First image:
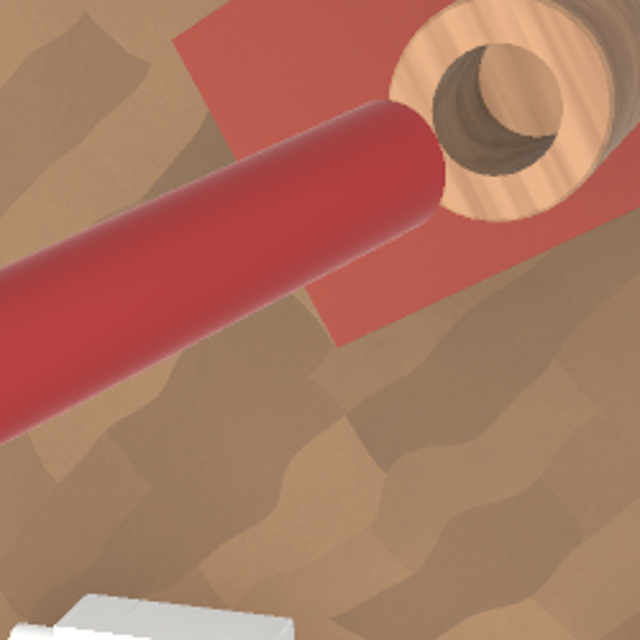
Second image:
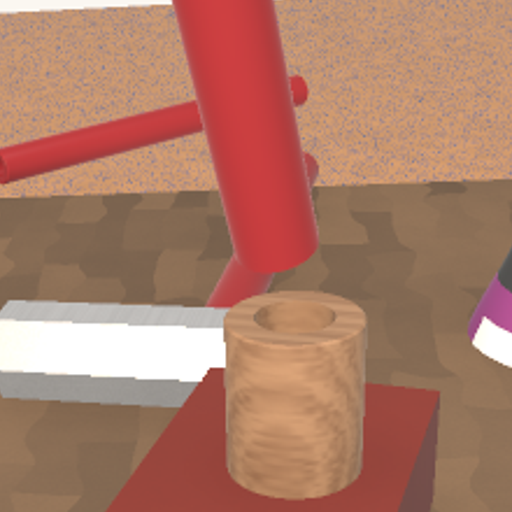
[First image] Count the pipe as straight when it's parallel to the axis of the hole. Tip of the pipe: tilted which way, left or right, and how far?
18° to the right
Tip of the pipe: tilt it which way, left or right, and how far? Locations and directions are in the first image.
18° to the left
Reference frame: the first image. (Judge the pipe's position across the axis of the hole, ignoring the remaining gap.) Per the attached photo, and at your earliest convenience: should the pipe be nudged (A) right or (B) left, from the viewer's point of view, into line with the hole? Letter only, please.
A
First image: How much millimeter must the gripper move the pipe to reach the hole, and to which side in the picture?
5.7 mm to the right
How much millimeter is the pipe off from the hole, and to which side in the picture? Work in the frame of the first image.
5.7 mm to the left
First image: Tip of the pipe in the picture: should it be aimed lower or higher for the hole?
lower
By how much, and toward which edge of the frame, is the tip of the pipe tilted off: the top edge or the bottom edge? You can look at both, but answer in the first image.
6° toward the top edge
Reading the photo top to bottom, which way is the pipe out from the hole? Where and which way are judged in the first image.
Toward the bottom
